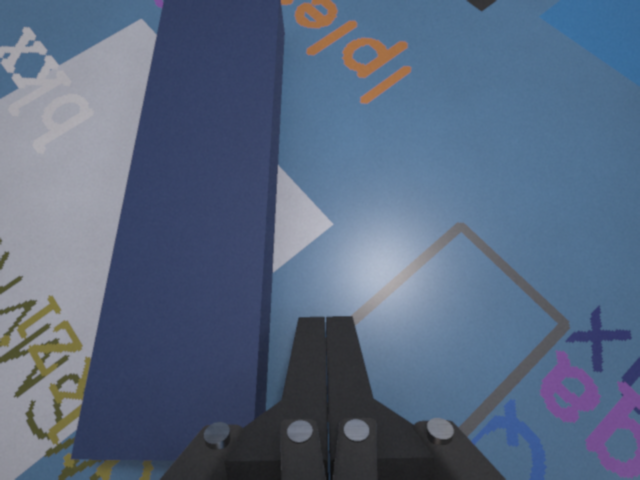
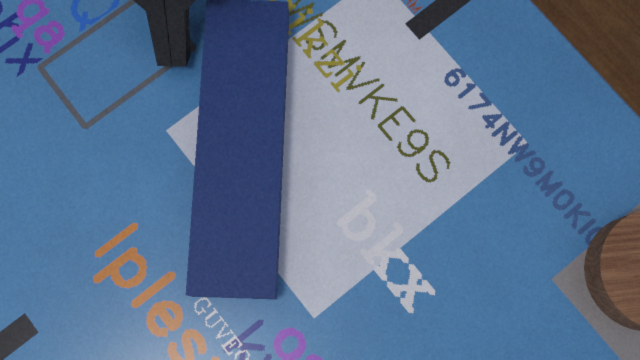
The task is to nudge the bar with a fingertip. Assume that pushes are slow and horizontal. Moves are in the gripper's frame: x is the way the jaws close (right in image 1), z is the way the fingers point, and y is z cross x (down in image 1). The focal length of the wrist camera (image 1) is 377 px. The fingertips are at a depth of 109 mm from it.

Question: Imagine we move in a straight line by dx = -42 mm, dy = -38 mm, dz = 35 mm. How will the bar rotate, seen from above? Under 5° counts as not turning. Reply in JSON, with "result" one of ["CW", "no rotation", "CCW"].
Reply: {"result": "CW"}
